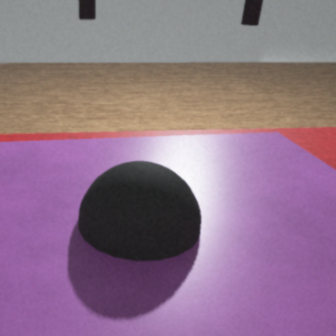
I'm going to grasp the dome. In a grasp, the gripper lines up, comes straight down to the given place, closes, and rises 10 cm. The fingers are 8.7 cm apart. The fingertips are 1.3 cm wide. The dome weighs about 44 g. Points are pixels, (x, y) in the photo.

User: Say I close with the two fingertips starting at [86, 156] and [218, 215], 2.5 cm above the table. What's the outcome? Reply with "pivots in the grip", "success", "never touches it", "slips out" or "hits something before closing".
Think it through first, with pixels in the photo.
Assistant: Way in: clear.
The fingers overlap it by 0.8 cm from their tips.
They meet a corner or a slope.
That's too steep for friction to hold.
Answer: slips out
